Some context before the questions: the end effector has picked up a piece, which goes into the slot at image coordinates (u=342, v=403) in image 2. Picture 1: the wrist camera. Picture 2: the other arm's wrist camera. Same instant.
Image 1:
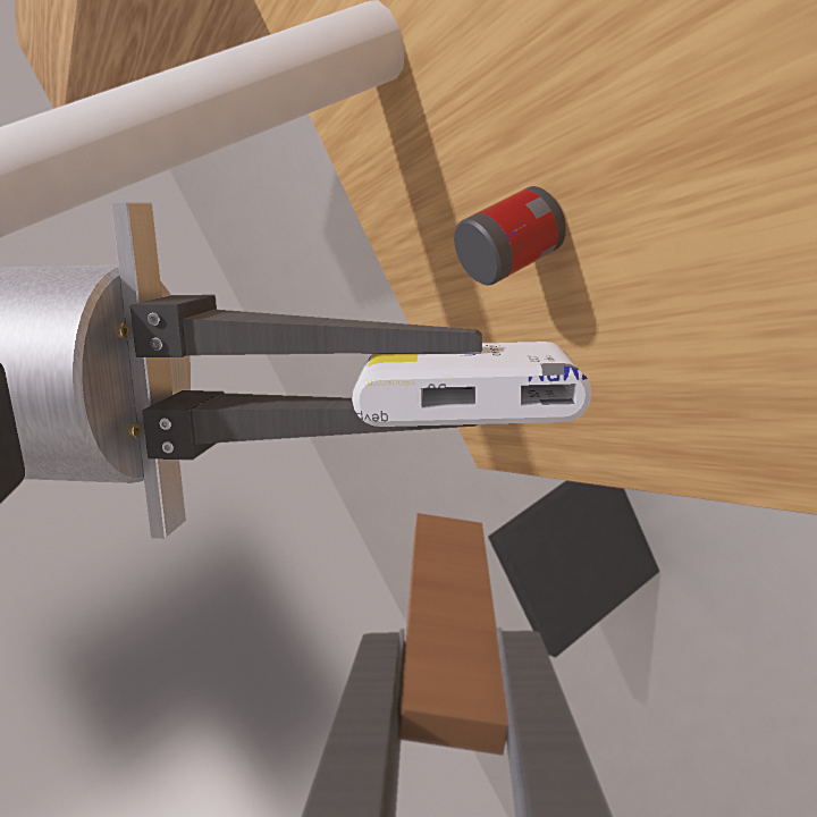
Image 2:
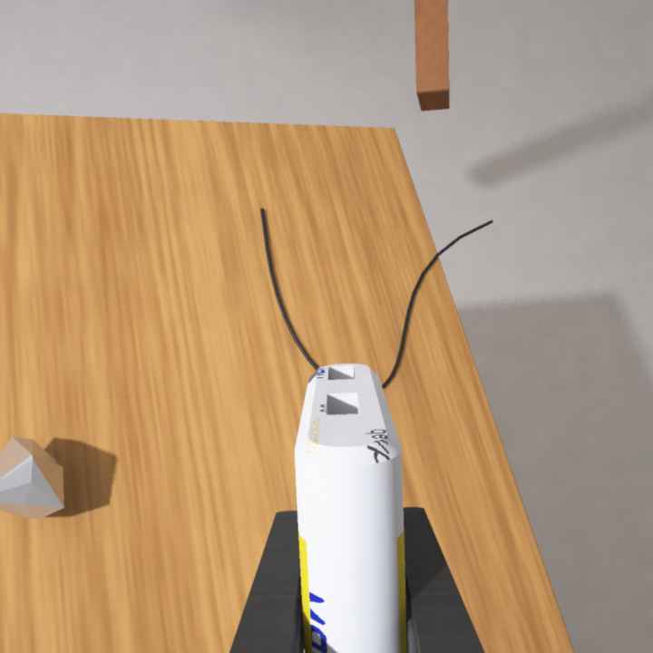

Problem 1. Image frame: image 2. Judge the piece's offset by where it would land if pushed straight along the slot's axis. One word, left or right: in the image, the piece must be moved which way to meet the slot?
left
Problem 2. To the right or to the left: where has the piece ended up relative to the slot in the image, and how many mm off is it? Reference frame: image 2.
To the right, 18 mm
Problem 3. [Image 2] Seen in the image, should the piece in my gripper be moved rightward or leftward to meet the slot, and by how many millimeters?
Leftward, 18 mm
